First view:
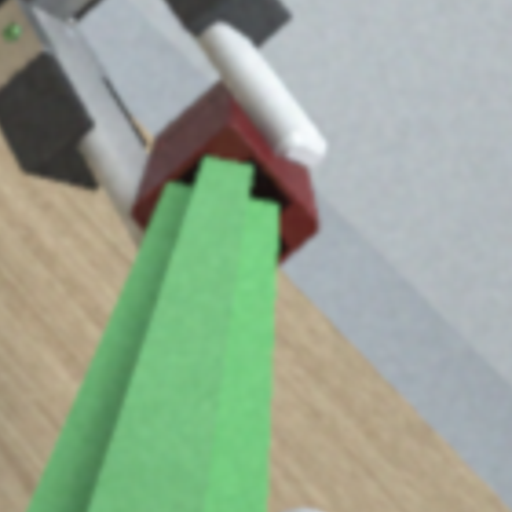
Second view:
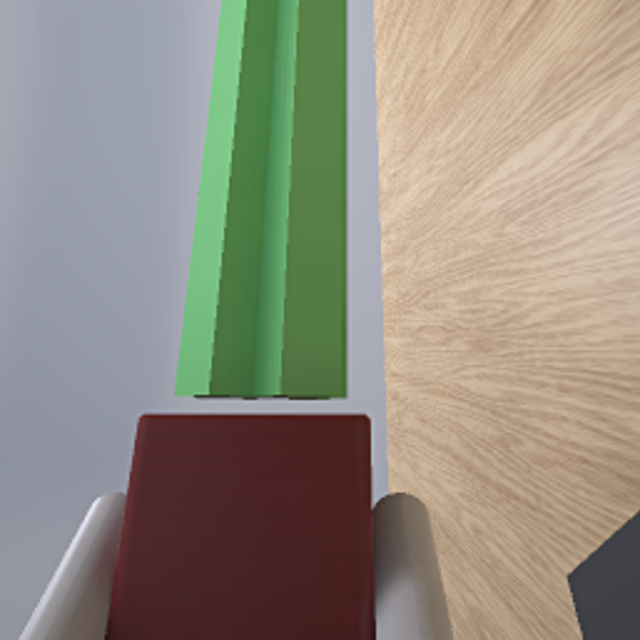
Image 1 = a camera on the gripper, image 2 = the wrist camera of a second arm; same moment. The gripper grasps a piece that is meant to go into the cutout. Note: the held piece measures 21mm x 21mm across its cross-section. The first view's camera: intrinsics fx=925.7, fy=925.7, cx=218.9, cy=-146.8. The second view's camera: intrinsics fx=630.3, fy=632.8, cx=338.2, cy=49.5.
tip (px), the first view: (218, 218)
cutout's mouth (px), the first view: (225, 220)
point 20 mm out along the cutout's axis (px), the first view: (222, 267)
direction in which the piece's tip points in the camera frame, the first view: [0.08, 0.05, 1.00]
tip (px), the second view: (263, 397)
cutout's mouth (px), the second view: (264, 421)
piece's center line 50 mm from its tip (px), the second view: (283, 61)
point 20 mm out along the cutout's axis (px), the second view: (273, 265)
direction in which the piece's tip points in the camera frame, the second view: [-0.01, 0.86, -0.50]
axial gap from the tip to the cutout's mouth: 3 mm
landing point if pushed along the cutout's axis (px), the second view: (262, 420)
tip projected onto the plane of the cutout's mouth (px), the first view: (219, 212)
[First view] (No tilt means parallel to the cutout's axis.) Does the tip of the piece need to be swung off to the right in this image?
No.
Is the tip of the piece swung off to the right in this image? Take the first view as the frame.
Yes.
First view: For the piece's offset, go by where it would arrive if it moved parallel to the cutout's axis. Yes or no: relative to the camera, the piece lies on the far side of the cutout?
No
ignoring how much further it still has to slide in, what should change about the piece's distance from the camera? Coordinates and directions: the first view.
make it farther
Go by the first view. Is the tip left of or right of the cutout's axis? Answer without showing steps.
left
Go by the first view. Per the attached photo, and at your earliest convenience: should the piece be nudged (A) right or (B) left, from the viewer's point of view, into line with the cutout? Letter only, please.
A
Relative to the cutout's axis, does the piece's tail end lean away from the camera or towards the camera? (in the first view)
towards
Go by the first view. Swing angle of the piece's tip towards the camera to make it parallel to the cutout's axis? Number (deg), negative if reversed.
2
